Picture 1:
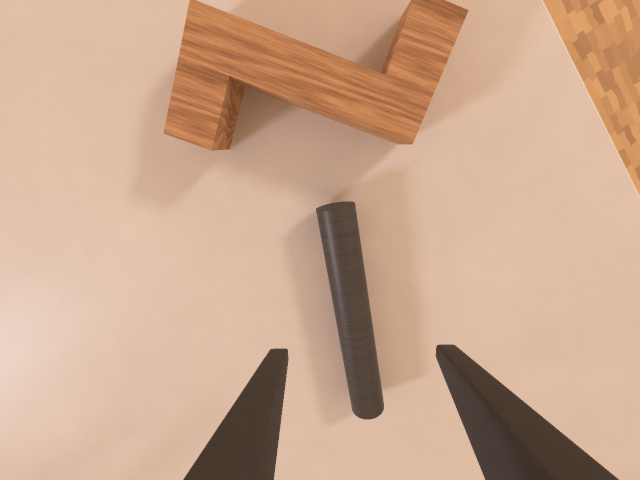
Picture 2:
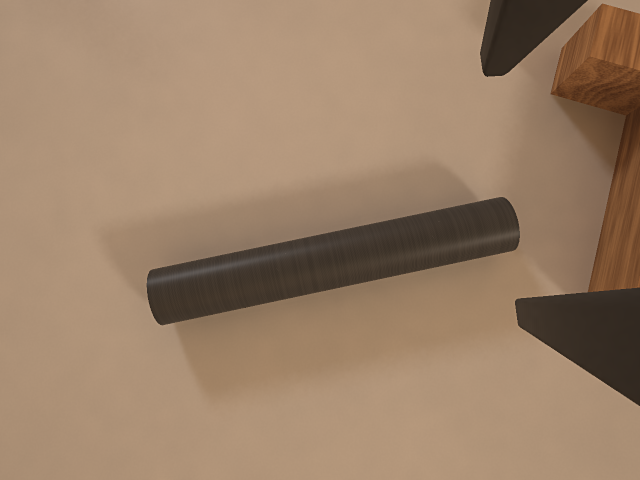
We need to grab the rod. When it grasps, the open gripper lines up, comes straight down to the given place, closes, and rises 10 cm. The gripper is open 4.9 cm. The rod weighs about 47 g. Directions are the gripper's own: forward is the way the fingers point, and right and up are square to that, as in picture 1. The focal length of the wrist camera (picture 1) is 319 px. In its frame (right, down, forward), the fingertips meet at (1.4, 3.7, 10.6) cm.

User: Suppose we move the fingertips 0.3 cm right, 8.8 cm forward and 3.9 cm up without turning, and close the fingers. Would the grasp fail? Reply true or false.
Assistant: true

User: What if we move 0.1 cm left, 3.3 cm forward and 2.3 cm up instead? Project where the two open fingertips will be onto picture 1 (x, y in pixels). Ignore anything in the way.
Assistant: (290, 257) and (410, 253)

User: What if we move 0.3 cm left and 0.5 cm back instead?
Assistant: (276, 364) and (430, 360)

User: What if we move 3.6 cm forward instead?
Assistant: (297, 303) and (408, 300)

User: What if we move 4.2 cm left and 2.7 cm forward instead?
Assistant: (195, 316) and (312, 312)

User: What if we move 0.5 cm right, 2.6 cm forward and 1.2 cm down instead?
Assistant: (309, 340) and (426, 337)

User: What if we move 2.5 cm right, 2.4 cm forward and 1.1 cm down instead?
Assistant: (356, 339) and (476, 336)

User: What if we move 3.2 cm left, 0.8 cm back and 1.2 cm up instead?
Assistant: (176, 339) and (339, 335)
